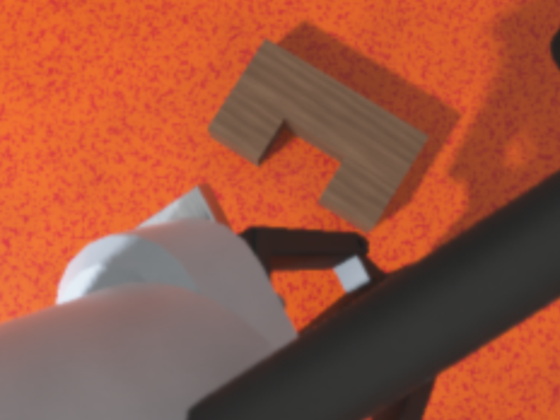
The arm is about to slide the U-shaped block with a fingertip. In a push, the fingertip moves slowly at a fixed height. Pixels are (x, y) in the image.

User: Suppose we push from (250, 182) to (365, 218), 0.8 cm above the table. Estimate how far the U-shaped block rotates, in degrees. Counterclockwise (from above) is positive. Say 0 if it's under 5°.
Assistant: 24
